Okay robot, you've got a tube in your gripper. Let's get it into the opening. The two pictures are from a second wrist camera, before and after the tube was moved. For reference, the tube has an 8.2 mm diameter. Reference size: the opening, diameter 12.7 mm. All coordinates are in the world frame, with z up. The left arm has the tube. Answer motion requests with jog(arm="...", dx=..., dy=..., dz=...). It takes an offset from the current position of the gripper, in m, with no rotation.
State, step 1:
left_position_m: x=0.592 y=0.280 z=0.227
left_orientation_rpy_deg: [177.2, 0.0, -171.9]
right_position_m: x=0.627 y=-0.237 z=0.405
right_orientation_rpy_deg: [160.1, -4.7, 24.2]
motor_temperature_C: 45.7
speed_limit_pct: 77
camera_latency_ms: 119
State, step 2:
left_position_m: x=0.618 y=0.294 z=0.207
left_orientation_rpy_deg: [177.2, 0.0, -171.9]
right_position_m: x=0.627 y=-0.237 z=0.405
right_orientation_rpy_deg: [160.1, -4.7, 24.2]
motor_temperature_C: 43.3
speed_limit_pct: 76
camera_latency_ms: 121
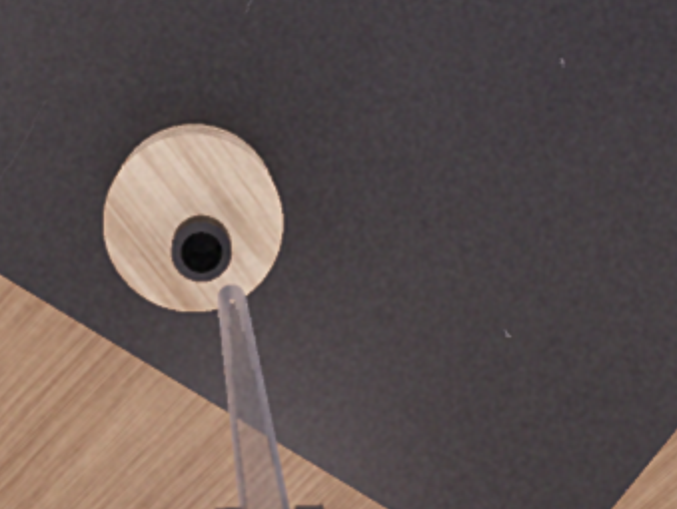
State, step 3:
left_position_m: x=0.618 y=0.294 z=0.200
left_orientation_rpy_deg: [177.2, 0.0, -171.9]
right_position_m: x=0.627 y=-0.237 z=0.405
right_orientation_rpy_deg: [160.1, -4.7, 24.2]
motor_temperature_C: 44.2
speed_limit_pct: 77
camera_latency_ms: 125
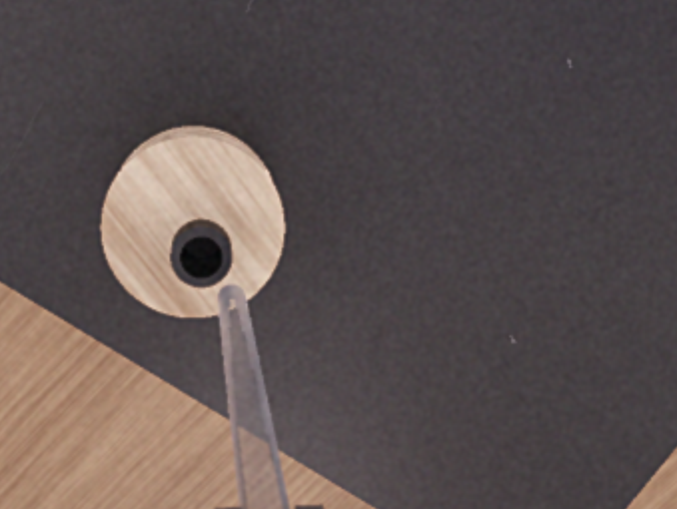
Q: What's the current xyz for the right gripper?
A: x=0.627 y=-0.237 z=0.405

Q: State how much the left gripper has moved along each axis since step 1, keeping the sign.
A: x=0.026 y=0.014 z=-0.027

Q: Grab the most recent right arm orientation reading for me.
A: [160.1, -4.7, 24.2]
